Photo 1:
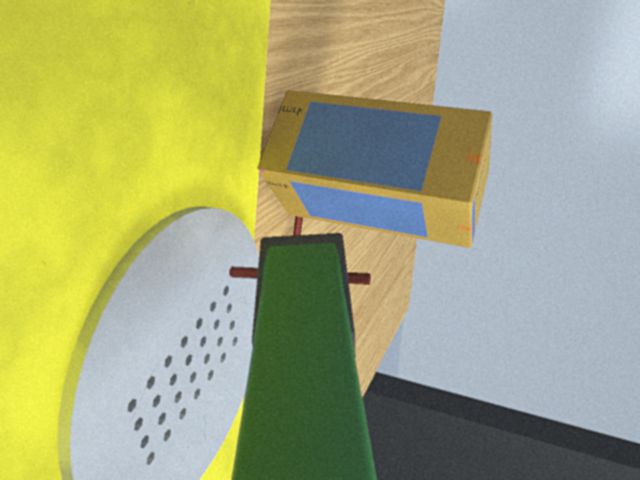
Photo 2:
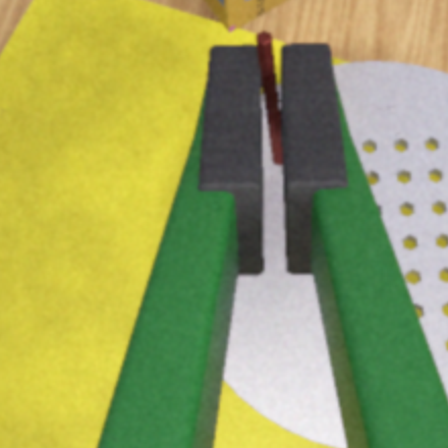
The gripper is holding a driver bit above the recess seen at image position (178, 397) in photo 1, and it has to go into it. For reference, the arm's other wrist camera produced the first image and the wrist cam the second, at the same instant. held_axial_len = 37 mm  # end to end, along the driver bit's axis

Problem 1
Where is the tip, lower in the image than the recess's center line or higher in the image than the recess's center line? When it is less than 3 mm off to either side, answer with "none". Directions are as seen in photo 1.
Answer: higher

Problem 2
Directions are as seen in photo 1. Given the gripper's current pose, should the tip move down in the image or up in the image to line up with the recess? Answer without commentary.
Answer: down

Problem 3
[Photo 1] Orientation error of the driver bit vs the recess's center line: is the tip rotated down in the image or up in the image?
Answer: down

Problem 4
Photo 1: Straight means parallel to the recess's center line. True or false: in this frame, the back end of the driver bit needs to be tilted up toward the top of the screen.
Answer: False

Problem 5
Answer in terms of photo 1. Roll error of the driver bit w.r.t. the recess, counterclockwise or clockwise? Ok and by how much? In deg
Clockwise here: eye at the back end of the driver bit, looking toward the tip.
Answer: Hard to tell from this view: somewhere between 9° clockwise and 23° counterclockwise. A closer look or another angle would help.

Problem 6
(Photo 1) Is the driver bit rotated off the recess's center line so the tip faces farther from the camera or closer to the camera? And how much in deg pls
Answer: 3° closer

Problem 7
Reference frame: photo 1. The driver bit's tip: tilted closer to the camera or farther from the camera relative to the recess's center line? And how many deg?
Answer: 3° closer
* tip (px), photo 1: (230, 271)
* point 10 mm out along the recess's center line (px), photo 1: (211, 407)
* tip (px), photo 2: (279, 160)
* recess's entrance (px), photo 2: (413, 276)
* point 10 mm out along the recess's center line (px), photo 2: (421, 262)
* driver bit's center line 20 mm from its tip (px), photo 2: (271, 99)
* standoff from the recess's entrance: 0.64 cm
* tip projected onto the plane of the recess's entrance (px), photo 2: (279, 172)
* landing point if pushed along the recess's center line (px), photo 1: (209, 267)

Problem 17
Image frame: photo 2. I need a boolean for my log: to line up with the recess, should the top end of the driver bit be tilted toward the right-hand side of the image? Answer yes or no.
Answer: yes

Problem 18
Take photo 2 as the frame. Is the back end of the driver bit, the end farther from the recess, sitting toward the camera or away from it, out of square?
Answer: Away from it

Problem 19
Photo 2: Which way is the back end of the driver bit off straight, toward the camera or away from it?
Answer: Away from the camera, by 8°.
